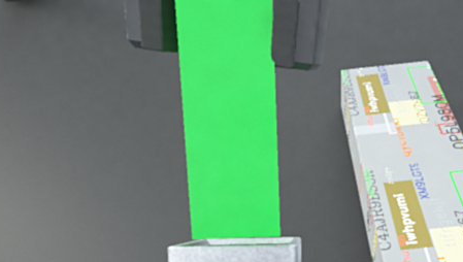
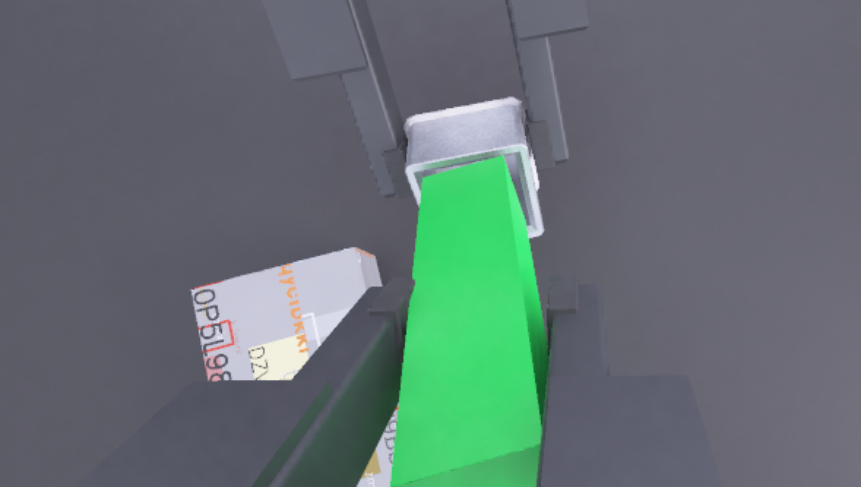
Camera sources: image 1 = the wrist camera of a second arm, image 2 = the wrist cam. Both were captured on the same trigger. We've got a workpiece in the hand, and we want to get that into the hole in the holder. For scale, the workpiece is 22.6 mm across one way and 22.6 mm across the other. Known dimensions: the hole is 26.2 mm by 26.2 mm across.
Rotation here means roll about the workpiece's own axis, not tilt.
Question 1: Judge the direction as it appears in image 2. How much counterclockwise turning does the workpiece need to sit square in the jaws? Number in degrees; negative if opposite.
-11
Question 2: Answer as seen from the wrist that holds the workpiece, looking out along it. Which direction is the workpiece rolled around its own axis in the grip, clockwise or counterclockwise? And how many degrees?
counterclockwise, 11°
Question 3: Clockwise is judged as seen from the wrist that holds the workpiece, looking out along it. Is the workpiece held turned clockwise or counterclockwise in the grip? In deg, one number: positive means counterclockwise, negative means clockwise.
11
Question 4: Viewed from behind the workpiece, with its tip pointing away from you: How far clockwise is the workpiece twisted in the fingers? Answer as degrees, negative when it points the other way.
-11
